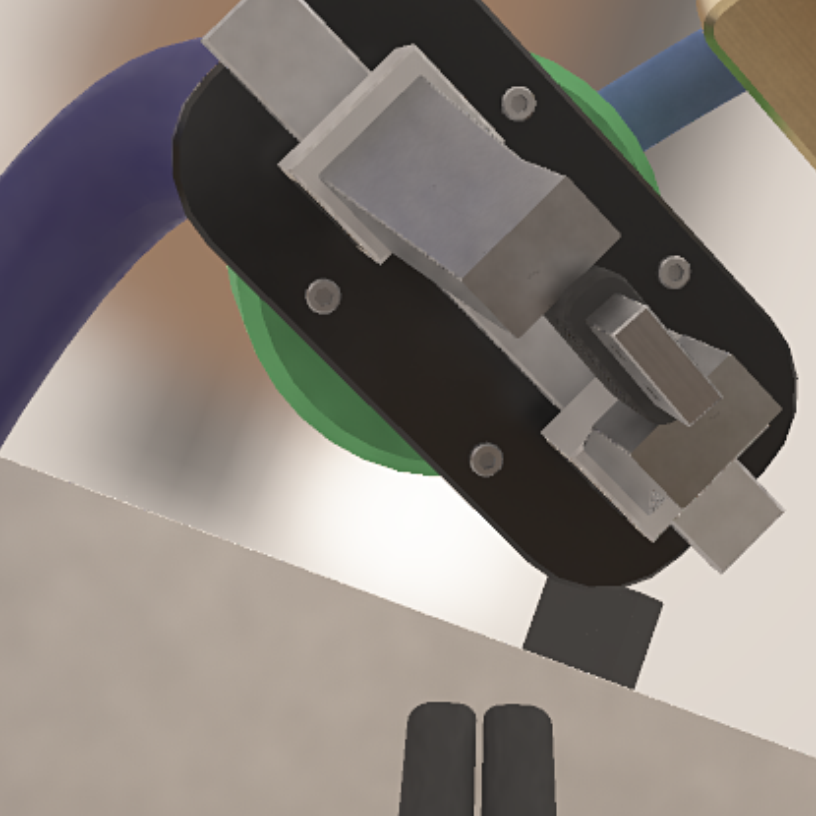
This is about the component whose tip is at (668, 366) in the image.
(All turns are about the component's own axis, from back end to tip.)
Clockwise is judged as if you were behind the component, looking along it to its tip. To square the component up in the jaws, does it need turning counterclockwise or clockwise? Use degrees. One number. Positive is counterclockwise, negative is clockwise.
-3

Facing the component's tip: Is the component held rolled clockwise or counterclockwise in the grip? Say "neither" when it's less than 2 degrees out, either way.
Clockwise

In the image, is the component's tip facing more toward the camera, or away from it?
Toward
